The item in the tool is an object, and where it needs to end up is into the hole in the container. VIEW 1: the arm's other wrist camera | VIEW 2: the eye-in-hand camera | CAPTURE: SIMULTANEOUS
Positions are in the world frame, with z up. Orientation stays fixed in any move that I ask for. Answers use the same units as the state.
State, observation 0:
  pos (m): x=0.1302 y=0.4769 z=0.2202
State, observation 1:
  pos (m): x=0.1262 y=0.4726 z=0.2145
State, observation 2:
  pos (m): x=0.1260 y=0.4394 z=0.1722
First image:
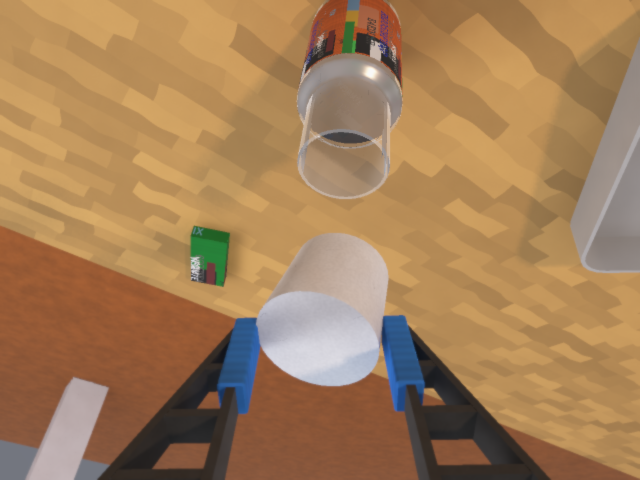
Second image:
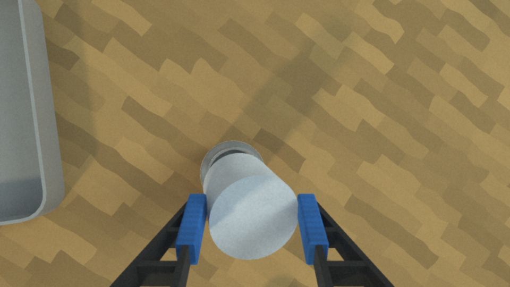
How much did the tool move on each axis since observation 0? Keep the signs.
x=-0.0042 y=-0.0375 z=-0.0480
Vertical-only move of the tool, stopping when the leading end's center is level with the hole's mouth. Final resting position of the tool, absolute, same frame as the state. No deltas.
x=0.1260 y=0.4394 z=0.1224
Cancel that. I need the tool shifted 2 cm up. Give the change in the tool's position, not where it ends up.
x=0.0000 y=0.0000 z=0.0200
